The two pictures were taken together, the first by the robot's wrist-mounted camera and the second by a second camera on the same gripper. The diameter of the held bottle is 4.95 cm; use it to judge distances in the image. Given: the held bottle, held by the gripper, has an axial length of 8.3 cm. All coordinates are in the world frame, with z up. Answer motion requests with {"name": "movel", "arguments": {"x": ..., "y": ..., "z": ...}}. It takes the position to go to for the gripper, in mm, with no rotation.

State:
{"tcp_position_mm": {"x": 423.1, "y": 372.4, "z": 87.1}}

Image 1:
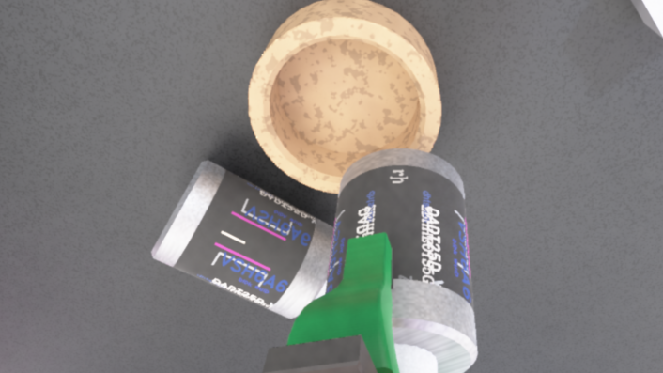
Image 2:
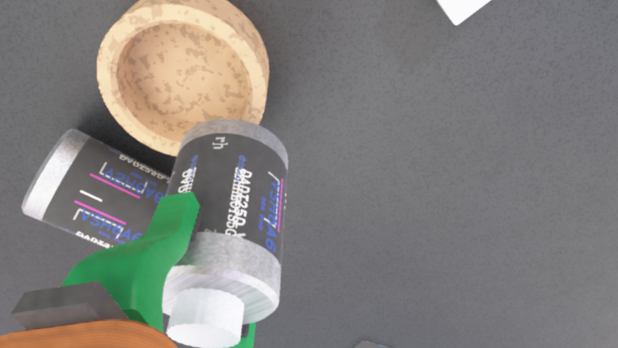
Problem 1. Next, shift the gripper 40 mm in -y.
{"name": "movel", "arguments": {"x": 423.1, "y": 332.4, "z": 87.1}}

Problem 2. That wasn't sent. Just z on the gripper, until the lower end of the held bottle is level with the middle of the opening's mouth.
{"name": "movel", "arguments": {"x": 423.1, "y": 372.4, "z": 76.8}}
